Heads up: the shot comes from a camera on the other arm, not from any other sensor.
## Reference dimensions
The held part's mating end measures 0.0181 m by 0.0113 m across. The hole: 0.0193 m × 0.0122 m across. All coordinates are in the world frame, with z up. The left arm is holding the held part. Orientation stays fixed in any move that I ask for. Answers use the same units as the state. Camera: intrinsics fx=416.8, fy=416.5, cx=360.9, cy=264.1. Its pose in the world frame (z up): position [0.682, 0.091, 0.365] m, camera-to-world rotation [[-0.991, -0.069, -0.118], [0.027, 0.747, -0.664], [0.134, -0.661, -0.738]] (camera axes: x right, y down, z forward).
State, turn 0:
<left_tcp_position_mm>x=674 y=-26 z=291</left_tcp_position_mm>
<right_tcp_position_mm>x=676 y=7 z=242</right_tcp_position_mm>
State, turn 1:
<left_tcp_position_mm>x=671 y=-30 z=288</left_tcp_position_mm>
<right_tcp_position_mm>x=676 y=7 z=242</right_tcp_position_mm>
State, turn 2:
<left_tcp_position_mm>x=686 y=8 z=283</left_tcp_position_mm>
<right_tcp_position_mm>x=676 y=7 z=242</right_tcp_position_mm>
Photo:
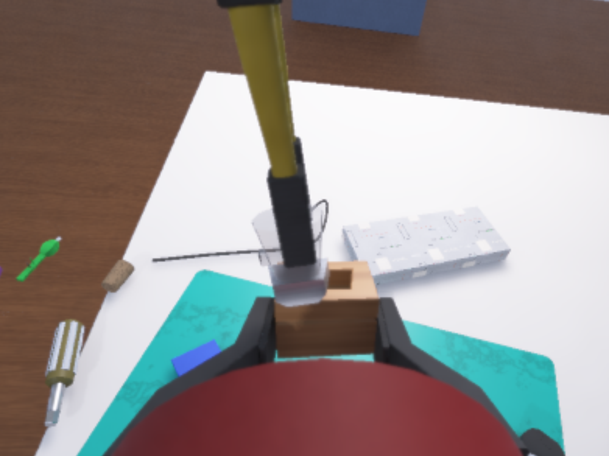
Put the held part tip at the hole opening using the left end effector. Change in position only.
x=-7 y=-12 z=-5
